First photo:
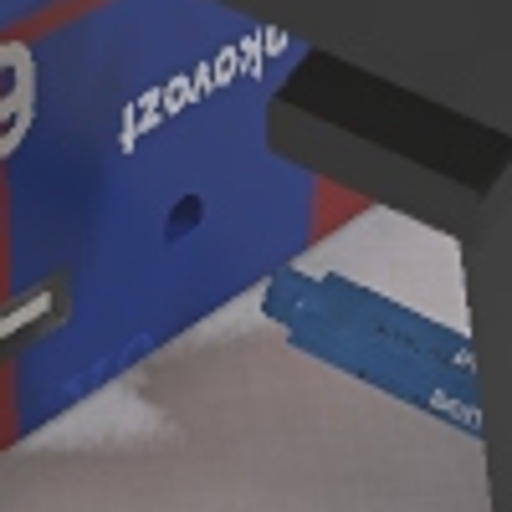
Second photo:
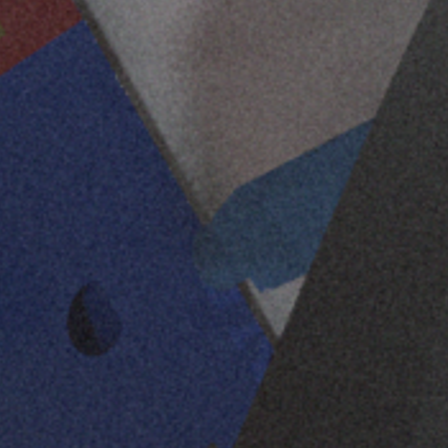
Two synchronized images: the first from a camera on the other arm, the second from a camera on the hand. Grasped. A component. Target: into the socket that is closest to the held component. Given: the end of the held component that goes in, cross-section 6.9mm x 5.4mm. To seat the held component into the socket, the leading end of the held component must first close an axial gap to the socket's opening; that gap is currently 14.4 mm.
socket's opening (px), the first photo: [183, 221]
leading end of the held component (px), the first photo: [275, 290]
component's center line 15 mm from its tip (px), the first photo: [378, 340]
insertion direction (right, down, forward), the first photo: [-0.77, -0.49, 0.41]
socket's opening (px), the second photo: [96, 317]
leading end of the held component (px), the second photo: [216, 256]
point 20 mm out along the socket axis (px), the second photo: [240, 285]
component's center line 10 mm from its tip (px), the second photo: [288, 221]
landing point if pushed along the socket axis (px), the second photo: [118, 280]
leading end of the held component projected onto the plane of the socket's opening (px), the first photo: [189, 245]
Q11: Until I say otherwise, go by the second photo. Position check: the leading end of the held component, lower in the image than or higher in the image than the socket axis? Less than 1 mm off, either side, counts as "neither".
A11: higher
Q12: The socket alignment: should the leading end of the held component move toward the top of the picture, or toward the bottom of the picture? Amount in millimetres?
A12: 3.2 mm down
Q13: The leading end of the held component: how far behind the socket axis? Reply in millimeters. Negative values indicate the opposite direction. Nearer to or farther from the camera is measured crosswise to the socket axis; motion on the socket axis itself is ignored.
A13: 3.0
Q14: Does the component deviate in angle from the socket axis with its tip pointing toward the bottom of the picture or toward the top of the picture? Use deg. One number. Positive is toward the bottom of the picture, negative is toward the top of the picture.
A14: 10
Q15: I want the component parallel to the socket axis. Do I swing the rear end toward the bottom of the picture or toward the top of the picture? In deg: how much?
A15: 10° down
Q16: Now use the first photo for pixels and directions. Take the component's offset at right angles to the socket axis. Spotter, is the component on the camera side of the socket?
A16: No
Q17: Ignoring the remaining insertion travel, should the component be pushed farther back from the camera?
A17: No.
